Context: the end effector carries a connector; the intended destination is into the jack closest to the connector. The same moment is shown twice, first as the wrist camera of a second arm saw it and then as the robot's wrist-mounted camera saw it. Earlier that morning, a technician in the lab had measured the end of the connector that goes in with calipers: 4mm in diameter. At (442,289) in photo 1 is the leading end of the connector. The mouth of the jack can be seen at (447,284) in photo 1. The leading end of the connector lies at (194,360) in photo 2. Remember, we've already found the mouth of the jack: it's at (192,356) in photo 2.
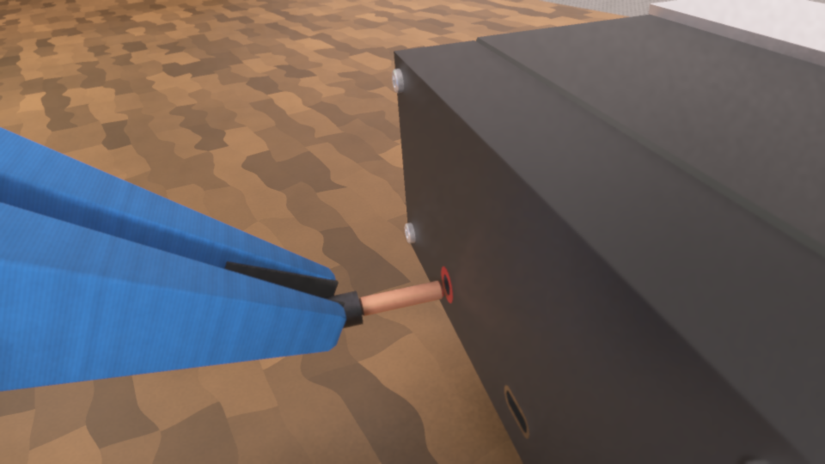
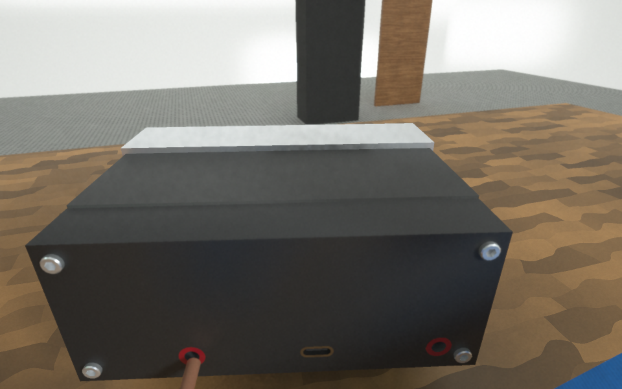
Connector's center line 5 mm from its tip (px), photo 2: (190,375)
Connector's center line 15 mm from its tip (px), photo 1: (373,304)
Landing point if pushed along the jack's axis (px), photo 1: (448,287)
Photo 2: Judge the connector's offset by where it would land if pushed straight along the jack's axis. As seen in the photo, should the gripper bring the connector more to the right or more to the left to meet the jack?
It should bring it more to the left.
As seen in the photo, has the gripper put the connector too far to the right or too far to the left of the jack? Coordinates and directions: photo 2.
It has put it too far to the right.
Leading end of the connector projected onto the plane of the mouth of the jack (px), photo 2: (195,356)
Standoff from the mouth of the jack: 1 mm
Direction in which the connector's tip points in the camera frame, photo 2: [-0.04, -0.45, 0.89]
